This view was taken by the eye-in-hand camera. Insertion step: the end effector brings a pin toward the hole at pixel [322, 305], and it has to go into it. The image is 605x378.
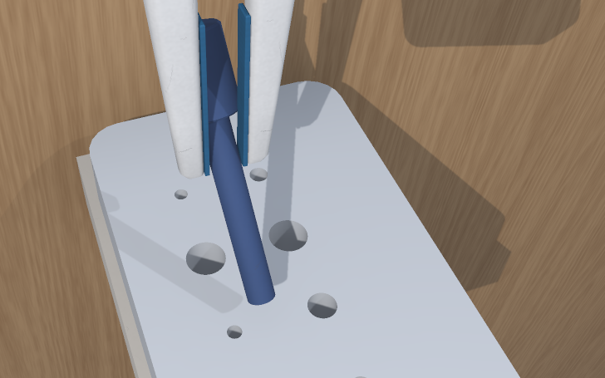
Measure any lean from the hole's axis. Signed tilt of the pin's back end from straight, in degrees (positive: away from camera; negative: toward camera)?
+24°

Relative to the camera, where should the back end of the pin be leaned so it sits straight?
Toward the camera

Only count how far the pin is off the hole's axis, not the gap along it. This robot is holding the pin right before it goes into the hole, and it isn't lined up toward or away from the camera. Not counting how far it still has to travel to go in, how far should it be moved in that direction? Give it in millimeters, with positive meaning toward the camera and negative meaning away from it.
-4 mm

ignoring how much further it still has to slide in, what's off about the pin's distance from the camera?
it's too close

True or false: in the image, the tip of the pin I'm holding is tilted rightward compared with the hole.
True

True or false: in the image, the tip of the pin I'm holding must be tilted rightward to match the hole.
False
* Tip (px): (261, 297)
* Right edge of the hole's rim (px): (337, 307)
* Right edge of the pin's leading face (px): (275, 295)
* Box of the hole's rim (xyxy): [307, 292, 337, 318]
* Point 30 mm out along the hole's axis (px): (335, 226)
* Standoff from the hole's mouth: 7 mm
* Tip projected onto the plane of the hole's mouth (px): (260, 314)
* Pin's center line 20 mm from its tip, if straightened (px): (264, 243)
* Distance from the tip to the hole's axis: 15 mm
